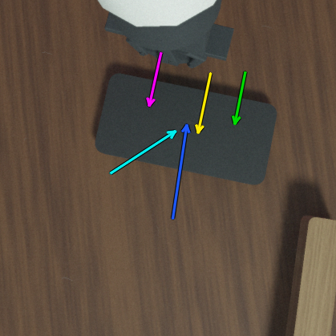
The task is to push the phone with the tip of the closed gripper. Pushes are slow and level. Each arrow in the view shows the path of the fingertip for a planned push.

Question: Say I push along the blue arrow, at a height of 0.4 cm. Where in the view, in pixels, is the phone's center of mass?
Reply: (186, 129)

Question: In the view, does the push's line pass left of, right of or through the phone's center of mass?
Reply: Through it

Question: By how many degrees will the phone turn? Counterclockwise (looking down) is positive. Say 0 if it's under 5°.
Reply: 0
